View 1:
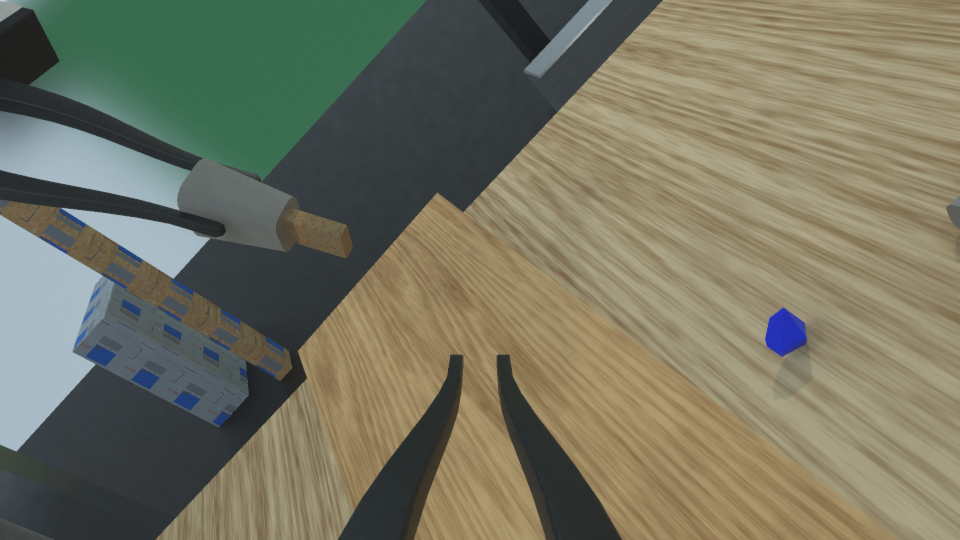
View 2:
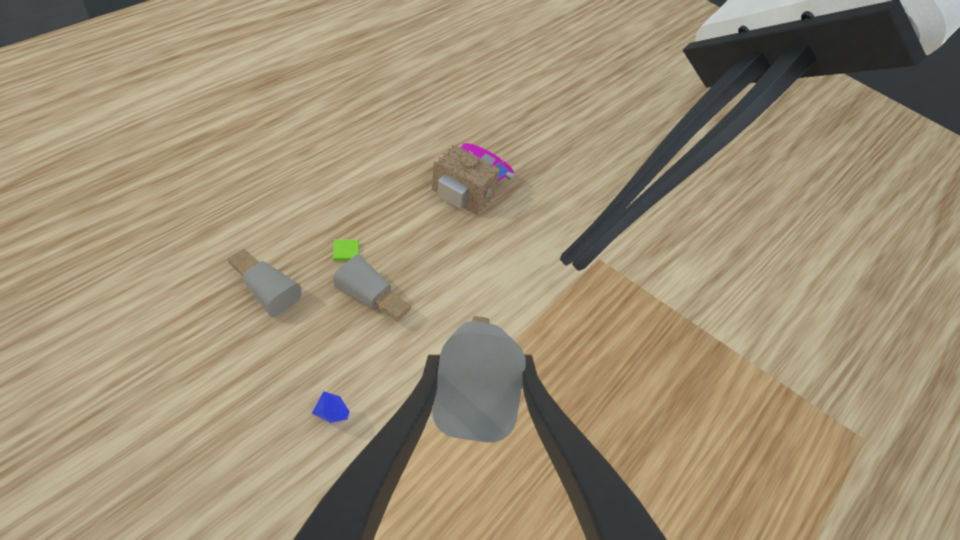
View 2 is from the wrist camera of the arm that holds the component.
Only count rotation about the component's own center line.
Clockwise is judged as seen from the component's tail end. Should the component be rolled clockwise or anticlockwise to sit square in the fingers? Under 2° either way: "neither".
anticlockwise
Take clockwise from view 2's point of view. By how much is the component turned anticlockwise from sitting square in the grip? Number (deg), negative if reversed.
-9
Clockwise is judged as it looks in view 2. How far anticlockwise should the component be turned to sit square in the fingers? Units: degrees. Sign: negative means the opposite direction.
9
